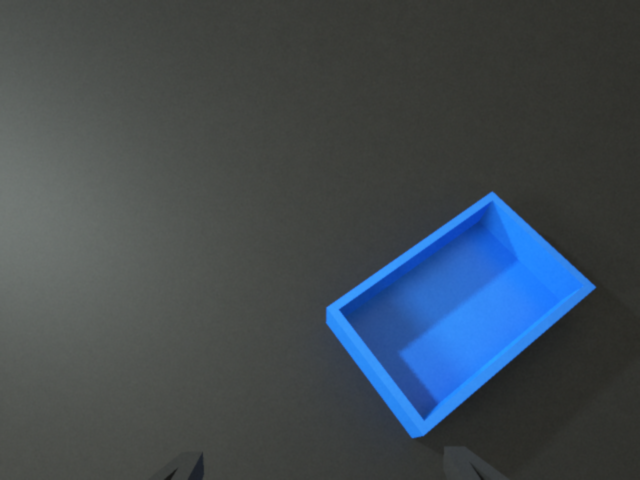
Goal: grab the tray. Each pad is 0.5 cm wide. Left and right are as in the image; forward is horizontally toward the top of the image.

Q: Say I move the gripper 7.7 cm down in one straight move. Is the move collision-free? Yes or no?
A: Yes

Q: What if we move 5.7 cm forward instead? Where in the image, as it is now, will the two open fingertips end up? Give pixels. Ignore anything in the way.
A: [228, 233] and [417, 230]
